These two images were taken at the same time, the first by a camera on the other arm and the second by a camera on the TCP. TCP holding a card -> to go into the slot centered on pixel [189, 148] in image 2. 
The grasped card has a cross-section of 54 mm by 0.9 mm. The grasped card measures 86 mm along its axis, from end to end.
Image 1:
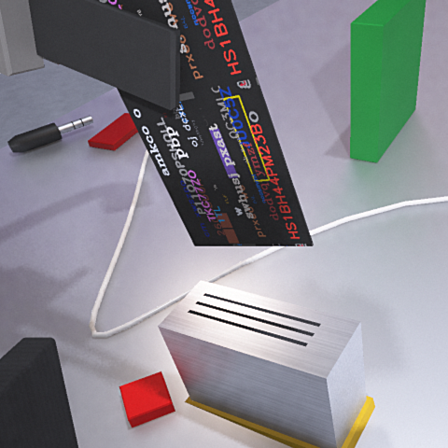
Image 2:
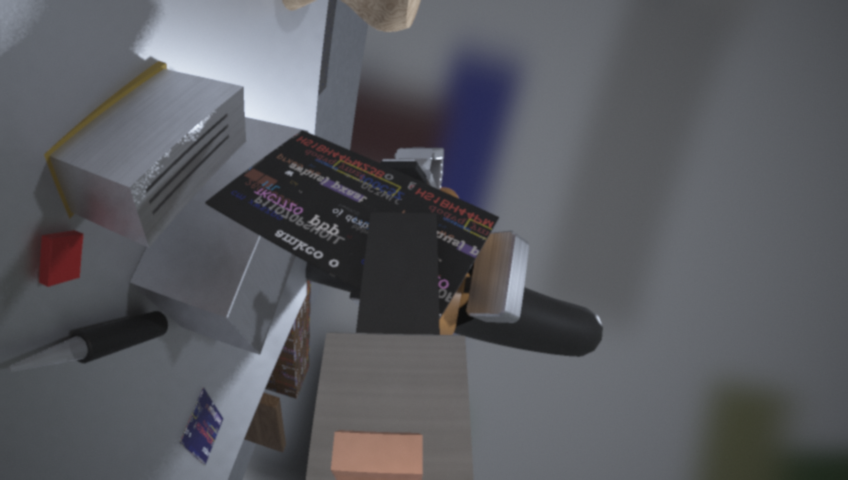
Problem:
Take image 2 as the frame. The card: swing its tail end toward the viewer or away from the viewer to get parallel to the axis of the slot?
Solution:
away

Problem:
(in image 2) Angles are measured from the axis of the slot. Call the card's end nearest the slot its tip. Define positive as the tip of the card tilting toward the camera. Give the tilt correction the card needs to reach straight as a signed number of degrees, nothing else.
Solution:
10

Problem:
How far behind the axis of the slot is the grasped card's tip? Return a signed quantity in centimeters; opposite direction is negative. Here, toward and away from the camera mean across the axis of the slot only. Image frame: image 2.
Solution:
+0.07

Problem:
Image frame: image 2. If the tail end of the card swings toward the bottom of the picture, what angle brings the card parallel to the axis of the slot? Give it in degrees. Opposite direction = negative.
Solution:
-7

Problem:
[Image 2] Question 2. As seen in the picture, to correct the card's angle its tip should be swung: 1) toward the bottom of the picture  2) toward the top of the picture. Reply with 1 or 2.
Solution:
1

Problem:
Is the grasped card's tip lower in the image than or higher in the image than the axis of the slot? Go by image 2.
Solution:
higher

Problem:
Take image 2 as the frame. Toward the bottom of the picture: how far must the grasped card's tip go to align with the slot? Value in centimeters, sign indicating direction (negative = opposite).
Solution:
+0.23

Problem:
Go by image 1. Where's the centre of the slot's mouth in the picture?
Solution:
(259, 308)

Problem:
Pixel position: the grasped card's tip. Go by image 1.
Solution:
(249, 245)

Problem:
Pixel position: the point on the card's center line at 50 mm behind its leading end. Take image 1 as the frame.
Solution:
(191, 106)

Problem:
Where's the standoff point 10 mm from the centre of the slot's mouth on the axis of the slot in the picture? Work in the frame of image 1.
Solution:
(254, 289)

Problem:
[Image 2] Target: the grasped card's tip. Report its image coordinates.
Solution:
(257, 162)

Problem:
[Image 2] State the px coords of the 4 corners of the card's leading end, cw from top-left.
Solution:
(207, 199), (299, 131), (299, 132), (207, 201)

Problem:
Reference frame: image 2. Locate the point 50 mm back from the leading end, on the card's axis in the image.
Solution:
(371, 218)

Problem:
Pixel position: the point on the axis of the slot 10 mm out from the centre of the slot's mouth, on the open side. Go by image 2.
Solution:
(209, 154)

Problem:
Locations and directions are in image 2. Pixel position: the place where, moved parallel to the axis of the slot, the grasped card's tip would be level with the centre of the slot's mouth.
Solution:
(192, 143)

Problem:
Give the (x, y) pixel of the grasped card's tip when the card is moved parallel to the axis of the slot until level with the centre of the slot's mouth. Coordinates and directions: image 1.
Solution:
(265, 308)

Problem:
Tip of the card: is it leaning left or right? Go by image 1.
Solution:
Right.

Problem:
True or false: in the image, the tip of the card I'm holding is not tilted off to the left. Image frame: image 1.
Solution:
True
